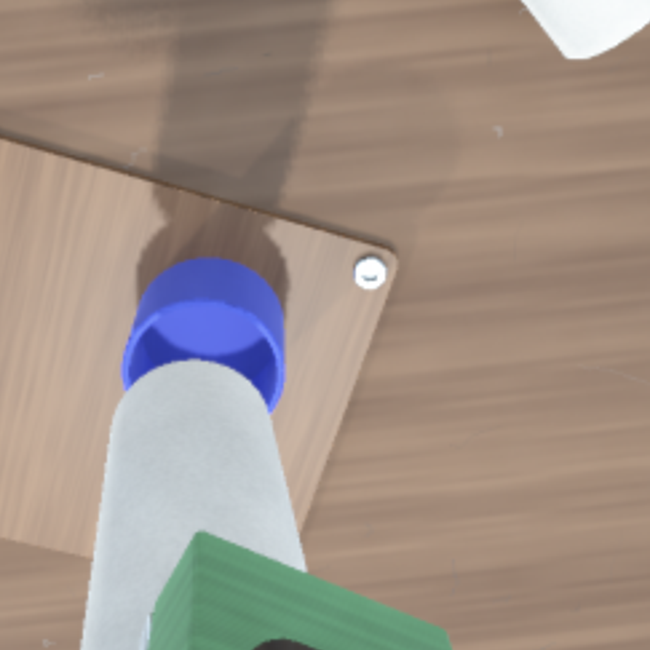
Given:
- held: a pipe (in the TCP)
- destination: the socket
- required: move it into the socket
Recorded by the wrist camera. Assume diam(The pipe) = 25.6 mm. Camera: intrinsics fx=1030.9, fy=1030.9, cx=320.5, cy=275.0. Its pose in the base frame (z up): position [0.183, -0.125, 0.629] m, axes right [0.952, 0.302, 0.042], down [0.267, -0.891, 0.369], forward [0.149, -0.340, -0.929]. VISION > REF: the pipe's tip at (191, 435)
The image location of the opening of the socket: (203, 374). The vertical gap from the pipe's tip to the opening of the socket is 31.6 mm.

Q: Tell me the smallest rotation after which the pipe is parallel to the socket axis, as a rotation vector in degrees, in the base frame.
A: [8, -3, 0]
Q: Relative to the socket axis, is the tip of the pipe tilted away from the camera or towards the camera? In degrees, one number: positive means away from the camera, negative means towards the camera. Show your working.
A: Tip at (191, 435)
20 mm back along its center line: (194, 493)
If it were straight, that would be at (181, 508)
The difference has a component of 15.5 px towards the camera
At about 6.01 px/mm, that's 15.5 / 6.01 = 2.6 mm
Its back end leans asin(2.6 / 20) = 7° that way, so its tip points away from the camera
Answer: +7
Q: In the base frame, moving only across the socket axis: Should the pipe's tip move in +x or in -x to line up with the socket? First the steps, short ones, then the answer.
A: Move right ≈ 0.5 mm, along [0.99, 0.14, 0.00]
Move away from the camera ≈ 5.2 mm, along [0.14, -0.99, 0.00]
x: 0.5 × 0.99 + 5.2 × 0.14 = 1.2 mm
Answer: +x
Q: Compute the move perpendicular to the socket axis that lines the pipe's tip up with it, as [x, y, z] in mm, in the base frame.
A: [1.2, -5.0, 0.0]
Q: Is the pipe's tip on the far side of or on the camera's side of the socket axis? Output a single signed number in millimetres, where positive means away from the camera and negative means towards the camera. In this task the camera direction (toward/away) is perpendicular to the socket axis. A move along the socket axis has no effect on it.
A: -5.2
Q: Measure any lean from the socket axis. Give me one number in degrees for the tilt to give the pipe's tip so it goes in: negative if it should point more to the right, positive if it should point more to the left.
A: -5°
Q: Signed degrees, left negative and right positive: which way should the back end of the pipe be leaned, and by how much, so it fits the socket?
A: -5°
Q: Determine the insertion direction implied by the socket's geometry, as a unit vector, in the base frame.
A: [0.00, 0.00, -1.00]
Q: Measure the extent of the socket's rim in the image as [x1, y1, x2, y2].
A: [129, 306, 277, 438]
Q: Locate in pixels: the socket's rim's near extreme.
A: (213, 306)
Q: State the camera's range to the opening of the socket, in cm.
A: 19.8 cm
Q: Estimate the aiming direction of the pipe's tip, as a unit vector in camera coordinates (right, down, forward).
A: [-0.14, -0.26, 0.96]
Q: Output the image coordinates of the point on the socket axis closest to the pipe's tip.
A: (191, 463)
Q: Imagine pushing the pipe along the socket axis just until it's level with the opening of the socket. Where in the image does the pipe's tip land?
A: (204, 349)
